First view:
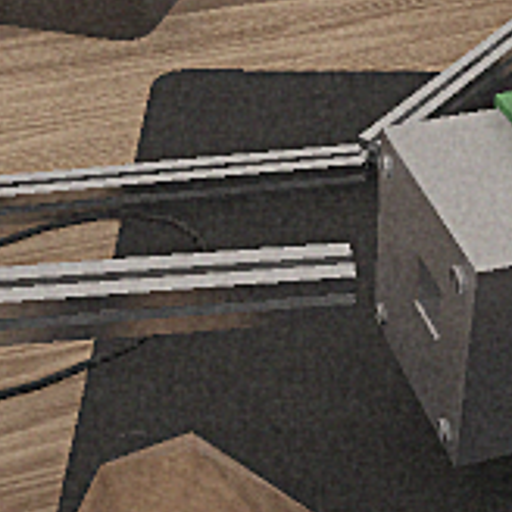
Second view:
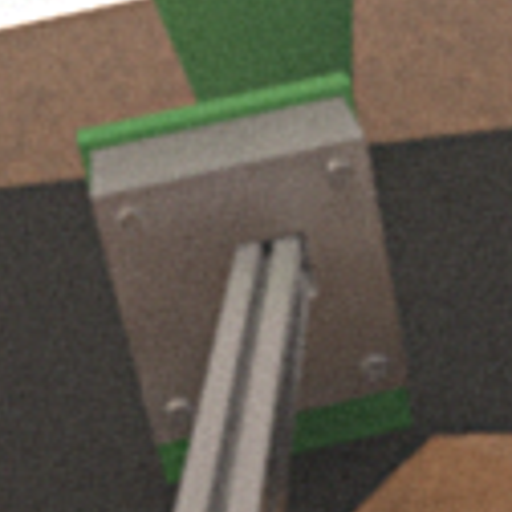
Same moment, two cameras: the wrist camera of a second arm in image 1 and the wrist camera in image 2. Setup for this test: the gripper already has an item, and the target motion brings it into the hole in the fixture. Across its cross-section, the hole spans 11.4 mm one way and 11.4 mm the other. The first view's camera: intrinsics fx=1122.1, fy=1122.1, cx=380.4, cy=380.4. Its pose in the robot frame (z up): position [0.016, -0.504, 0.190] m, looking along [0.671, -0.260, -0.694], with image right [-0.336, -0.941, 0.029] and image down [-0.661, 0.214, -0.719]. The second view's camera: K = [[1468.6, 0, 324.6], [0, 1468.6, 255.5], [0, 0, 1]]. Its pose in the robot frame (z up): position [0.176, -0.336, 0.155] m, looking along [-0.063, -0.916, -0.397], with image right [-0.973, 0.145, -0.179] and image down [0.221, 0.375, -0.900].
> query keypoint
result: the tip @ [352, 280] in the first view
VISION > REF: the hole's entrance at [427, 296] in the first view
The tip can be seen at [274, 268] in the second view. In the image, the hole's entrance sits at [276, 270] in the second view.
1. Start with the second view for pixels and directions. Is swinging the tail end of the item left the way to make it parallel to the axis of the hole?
No
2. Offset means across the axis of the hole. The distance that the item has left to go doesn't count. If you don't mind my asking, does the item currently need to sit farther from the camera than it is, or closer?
farther
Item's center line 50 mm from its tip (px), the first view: [75, 301]
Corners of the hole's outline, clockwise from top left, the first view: [418, 255], [440, 292], [436, 337], [415, 301]
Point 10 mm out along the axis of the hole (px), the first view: [378, 307]
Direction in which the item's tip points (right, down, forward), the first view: [0.99, -0.08, 0.13]
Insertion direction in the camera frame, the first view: [0.94, -0.21, 0.26]
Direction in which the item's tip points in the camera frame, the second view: [0.04, -0.41, 0.91]
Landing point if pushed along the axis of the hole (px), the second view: [264, 235]
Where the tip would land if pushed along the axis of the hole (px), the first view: [428, 265]
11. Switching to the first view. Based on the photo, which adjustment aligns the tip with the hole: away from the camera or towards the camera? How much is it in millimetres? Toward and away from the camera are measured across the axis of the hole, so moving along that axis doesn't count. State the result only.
Away, 4 mm
